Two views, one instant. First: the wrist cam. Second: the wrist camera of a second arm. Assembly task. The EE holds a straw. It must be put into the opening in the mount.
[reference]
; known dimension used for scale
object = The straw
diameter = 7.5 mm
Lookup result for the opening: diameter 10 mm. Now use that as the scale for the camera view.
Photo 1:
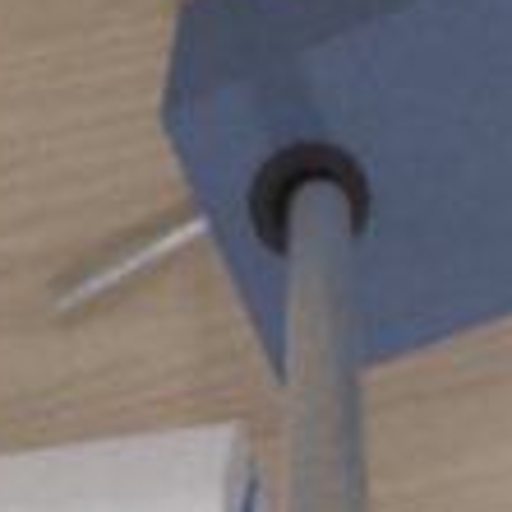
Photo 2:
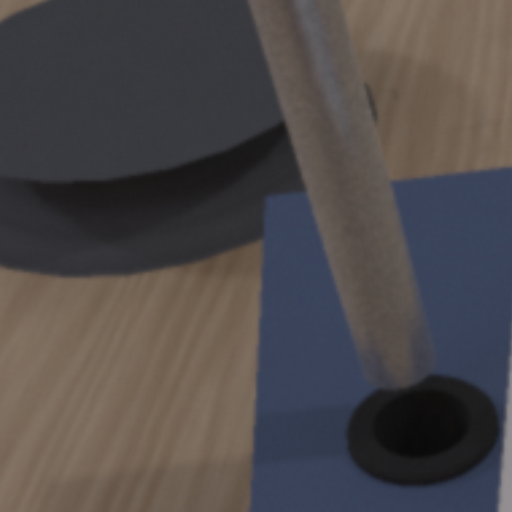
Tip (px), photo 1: (319,211)
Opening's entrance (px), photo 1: (309,205)
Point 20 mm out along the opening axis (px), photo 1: (308,275)
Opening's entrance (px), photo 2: (421,422)
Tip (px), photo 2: (400,364)
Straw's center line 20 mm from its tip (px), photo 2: (352,198)
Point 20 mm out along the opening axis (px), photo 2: (397,267)
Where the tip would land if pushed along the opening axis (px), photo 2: (407,411)
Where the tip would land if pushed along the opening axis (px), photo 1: (319,190)
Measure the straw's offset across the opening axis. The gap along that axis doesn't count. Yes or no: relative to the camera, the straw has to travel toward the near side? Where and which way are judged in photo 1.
No
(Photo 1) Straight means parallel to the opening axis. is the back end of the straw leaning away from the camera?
no
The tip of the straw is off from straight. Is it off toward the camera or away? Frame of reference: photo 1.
away
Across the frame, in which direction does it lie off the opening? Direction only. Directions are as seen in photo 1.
right
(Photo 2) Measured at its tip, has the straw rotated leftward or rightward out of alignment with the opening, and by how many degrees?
Rightward, 6°
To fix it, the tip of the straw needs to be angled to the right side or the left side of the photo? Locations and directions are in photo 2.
It needs to be angled to the left side.
